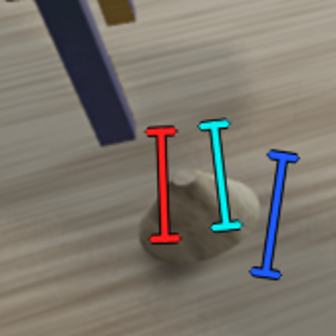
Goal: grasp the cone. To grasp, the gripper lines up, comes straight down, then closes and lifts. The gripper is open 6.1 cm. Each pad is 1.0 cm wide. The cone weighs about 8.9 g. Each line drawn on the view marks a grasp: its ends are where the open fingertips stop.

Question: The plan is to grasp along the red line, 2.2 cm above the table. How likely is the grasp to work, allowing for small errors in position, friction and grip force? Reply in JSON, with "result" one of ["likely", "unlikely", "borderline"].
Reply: {"result": "unlikely"}
